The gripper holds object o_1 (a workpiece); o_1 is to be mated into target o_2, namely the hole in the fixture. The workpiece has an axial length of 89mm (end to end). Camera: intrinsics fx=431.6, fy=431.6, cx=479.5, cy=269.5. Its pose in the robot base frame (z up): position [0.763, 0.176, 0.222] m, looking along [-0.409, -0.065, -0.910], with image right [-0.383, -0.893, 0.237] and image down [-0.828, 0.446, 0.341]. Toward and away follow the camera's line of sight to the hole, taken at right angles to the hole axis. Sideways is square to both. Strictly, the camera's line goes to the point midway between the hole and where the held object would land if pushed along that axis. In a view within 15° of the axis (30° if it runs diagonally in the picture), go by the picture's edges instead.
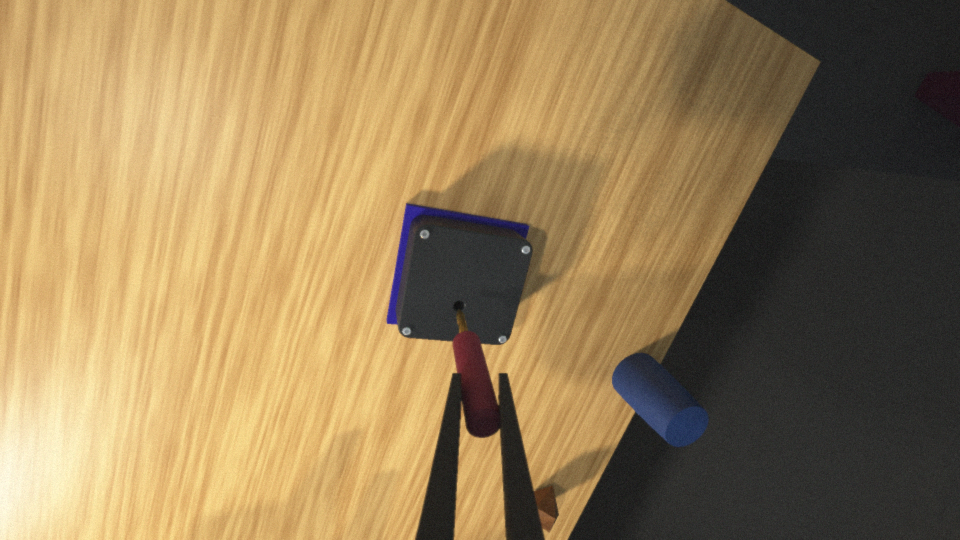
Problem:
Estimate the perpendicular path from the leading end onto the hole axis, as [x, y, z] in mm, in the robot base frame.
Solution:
[-12.6, -0.5, 0.0]
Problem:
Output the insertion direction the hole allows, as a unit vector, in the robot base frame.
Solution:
[0.00, 0.00, -1.00]
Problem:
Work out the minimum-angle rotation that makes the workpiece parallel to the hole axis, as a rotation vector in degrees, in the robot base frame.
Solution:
[5, -1, 0]
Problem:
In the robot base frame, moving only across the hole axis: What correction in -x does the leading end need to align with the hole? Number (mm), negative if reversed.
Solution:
12.6
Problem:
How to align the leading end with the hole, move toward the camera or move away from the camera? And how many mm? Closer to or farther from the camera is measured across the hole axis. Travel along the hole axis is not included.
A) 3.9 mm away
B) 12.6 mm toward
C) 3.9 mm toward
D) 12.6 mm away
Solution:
D
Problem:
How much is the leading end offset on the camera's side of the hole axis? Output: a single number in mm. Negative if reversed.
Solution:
12.6
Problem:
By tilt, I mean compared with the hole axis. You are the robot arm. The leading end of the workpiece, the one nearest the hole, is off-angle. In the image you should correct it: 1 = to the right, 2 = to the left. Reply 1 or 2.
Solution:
2
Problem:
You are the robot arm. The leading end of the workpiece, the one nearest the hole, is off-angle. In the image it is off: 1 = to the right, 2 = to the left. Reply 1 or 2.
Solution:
1
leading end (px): [458, 309]
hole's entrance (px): [459, 306]
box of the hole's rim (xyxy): [453, 301, 464, 311]
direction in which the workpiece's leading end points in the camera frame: [-0.15, -0.37, 0.92]
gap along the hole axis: 27.7 mm
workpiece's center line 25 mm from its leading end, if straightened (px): [469, 331]
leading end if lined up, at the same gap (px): [469, 327]
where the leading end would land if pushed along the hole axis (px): [449, 289]
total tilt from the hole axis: 6°
